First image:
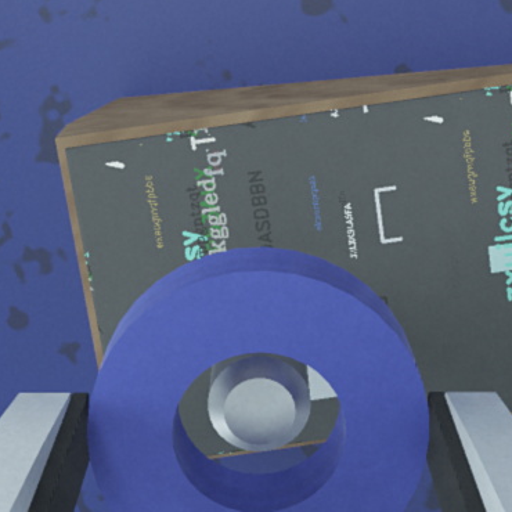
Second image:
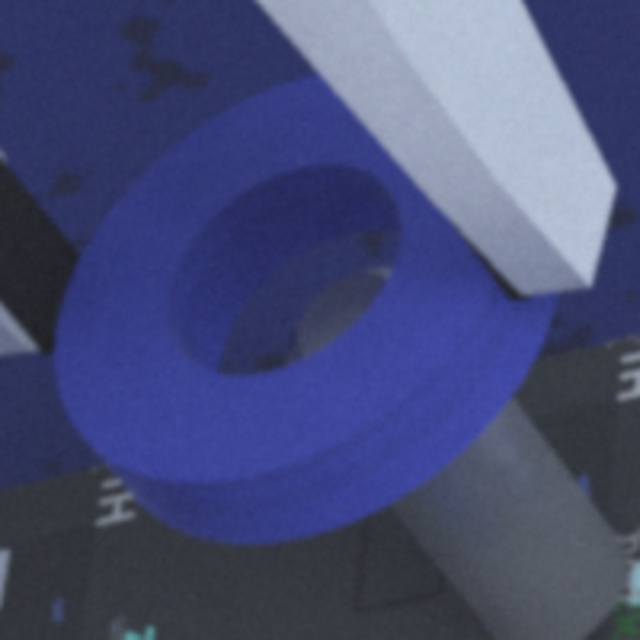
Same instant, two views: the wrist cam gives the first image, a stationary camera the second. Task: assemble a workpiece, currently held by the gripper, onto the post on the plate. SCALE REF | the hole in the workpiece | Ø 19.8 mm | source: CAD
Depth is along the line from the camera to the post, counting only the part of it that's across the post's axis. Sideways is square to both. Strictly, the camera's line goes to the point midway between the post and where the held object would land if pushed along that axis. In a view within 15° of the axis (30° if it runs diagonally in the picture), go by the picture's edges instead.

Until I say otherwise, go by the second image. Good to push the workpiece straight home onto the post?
Yes. It's lined up and straight, so guide it straight on.
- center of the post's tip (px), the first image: [259, 411]
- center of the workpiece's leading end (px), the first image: [259, 399]
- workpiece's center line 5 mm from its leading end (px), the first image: [259, 419]
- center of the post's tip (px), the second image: [349, 319]
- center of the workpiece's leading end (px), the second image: [334, 333]
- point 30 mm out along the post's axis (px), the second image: [166, 83]
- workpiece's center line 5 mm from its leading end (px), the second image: [304, 295]
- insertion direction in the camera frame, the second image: [0.34, 0.66, 0.67]
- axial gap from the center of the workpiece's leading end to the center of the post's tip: 1.4 mm
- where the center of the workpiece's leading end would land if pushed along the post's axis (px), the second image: [342, 343]
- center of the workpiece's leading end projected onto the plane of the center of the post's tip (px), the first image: [259, 394]

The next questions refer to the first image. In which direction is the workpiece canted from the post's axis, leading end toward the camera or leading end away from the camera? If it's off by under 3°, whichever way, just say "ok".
ok
